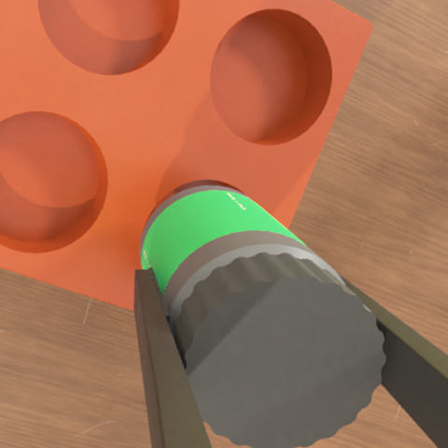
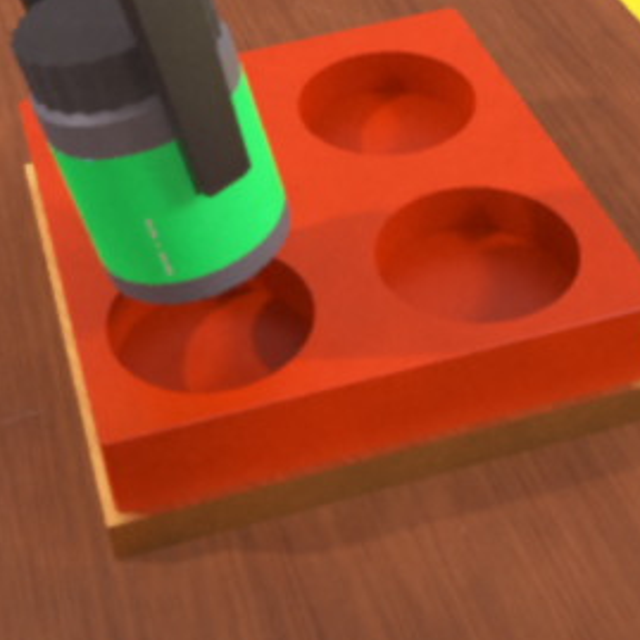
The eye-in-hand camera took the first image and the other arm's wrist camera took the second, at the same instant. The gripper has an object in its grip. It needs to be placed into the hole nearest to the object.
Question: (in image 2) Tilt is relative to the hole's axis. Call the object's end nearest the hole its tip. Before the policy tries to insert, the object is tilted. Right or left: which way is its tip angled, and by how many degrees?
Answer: Right, 11 degrees
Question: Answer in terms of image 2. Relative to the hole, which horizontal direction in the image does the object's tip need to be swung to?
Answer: Left
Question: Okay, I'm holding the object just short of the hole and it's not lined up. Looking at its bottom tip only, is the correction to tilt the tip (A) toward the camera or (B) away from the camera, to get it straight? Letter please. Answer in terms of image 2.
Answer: B
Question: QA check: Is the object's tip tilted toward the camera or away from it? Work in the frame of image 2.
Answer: The tip is tilted 6° toward the camera.
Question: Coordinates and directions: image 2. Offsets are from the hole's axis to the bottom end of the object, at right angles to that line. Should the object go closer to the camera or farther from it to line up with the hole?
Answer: Closer
